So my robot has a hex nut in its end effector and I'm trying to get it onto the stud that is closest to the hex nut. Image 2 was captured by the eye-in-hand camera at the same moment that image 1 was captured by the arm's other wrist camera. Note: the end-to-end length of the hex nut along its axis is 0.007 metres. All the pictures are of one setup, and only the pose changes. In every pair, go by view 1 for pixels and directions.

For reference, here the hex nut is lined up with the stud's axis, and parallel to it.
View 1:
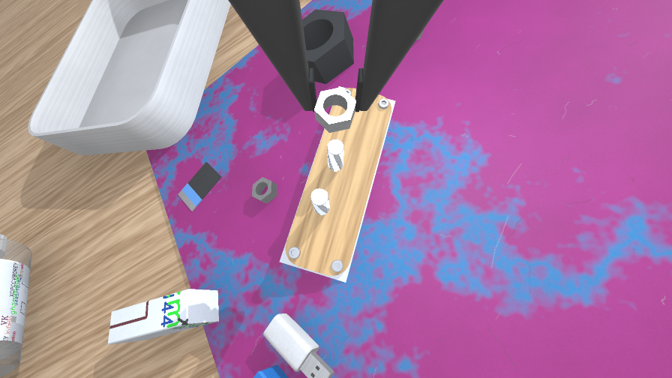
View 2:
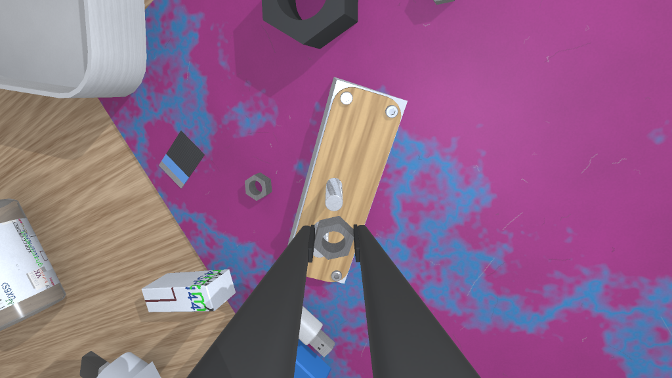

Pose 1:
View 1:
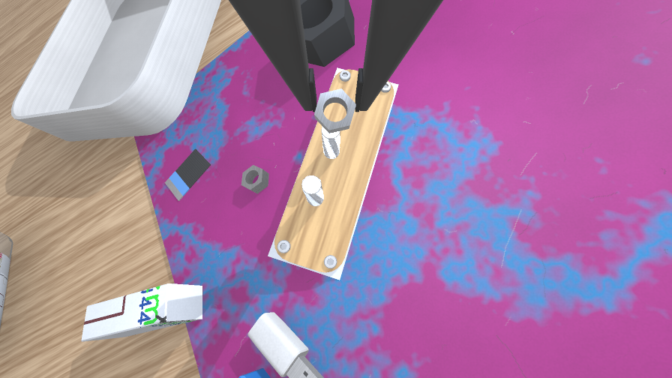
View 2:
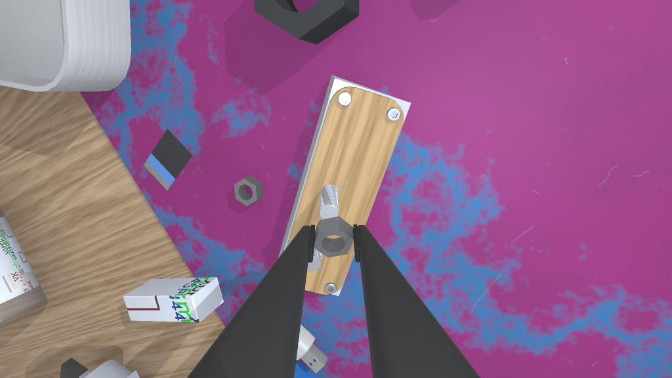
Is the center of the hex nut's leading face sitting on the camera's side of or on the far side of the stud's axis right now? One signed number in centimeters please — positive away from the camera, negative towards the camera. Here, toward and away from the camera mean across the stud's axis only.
-0.05
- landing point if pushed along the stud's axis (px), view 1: (335, 131)
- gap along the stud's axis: 1.36 cm
